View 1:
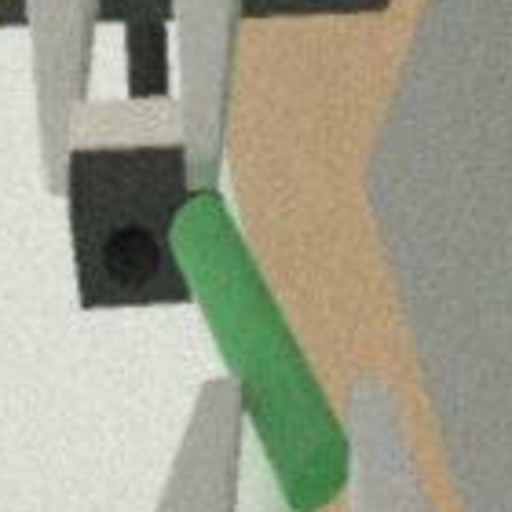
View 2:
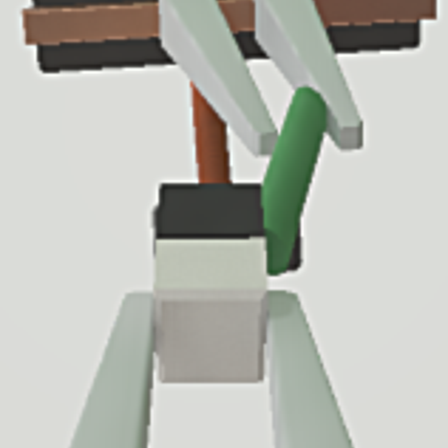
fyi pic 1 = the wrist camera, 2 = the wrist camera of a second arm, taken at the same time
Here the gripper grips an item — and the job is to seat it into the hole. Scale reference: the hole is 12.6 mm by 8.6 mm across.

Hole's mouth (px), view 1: [132, 258]
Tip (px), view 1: [197, 225]
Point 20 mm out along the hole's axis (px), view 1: [133, 357]
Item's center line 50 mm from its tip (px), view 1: [316, 469]
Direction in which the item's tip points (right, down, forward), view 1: [-0.36, -0.56, 0.75]
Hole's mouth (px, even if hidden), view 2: [210, 227]
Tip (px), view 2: [265, 251]
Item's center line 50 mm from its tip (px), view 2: [309, 112]
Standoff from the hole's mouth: 1 mm
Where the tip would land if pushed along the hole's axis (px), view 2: [265, 256]
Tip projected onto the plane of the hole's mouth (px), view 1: [197, 219]
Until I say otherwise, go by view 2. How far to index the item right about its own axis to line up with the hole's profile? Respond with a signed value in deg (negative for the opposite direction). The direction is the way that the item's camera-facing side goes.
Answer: +21.9
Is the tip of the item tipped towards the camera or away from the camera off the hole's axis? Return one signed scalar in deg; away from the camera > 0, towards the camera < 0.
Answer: -4.4
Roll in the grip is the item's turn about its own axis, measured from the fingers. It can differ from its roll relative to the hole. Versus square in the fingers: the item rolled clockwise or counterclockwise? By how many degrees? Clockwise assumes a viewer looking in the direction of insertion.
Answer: Clockwise, 21.0°
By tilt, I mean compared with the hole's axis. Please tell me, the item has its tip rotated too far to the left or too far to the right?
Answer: Too far to the left.
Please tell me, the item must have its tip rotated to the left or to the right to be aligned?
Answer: To the right.
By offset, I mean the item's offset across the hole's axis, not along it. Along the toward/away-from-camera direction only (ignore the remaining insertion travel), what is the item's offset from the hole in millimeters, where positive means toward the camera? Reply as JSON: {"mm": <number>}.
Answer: {"mm": -7}
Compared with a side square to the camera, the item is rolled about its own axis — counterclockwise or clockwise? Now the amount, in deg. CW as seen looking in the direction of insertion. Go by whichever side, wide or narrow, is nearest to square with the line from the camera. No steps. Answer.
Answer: Clockwise, 33.4°
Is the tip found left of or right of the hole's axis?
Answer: Right
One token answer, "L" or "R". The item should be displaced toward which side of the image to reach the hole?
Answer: L
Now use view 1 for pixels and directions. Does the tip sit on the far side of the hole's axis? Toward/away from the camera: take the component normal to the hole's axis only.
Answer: No
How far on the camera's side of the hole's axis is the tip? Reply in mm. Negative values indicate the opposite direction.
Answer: +7
